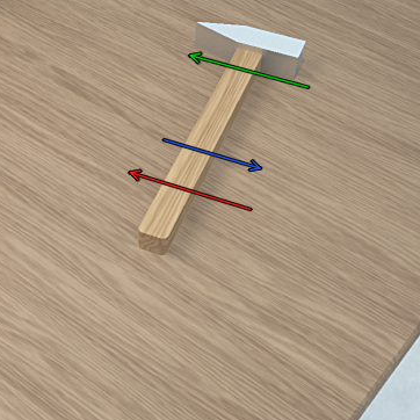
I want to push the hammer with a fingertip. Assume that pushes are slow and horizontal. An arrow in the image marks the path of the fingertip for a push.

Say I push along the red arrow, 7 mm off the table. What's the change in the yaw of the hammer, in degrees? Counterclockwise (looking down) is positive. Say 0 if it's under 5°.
-20
